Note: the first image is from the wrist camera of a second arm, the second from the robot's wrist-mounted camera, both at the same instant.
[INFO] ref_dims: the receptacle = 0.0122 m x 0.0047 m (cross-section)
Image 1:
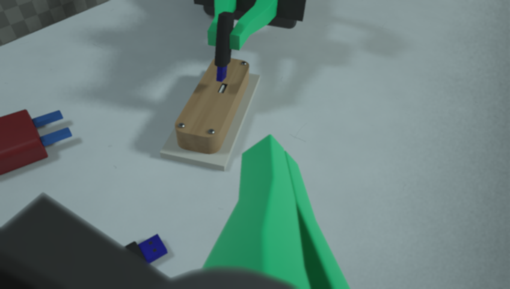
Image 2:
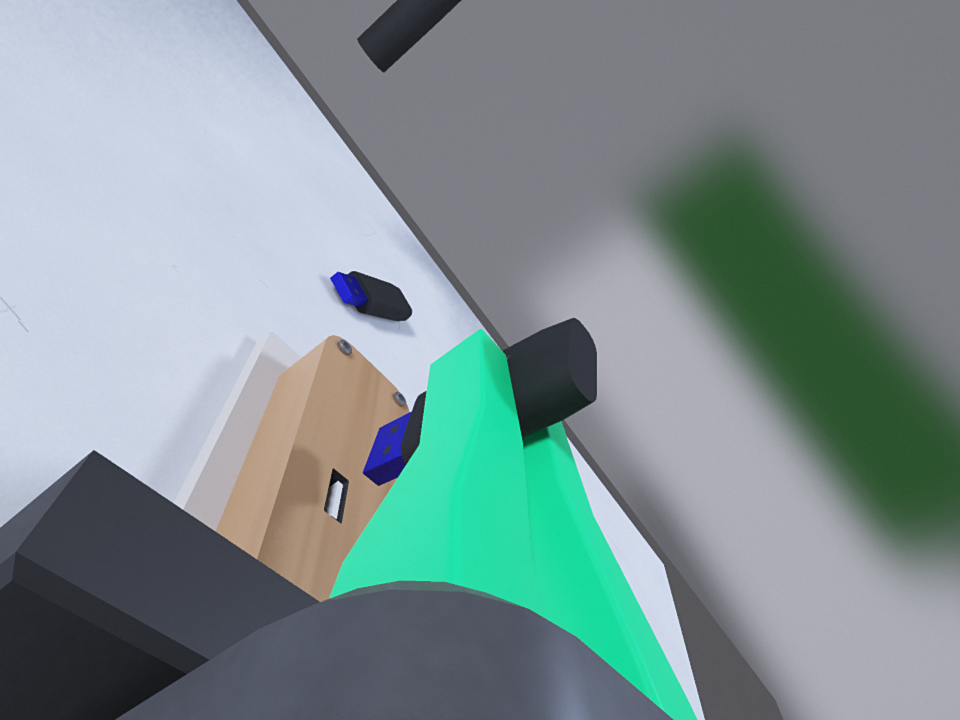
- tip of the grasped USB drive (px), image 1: [221, 79]
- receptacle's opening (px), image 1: [222, 88]
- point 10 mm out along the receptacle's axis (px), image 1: [222, 77]
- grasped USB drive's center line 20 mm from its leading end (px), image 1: [223, 52]
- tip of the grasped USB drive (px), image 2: [378, 456]
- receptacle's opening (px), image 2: [337, 494]
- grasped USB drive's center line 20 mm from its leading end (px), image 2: [455, 419]
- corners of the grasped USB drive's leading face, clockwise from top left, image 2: [378, 427], [394, 440], [378, 487], [361, 473]
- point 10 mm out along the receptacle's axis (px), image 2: [375, 468]
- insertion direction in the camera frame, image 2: [-0.79, 0.56, 0.26]
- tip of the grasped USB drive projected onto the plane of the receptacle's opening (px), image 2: [339, 483]
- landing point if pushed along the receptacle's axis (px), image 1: [221, 90]

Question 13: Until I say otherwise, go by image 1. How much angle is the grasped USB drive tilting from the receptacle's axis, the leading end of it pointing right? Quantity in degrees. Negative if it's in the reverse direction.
-5

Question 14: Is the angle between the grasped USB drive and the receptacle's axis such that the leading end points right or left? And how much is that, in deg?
5 degrees left

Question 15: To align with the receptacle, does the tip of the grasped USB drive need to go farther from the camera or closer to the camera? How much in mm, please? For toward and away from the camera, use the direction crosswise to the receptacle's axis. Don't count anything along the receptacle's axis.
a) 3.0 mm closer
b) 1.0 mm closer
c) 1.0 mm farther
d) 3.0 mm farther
d

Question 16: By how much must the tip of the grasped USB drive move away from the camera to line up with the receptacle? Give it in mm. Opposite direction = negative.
3.0

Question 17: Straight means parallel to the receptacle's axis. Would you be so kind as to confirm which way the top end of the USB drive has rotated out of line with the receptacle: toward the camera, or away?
Away

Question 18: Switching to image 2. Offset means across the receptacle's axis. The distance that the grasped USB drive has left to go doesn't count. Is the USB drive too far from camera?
Yes

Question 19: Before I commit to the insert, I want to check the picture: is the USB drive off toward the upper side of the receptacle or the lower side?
It's off toward the upper side in the picture.
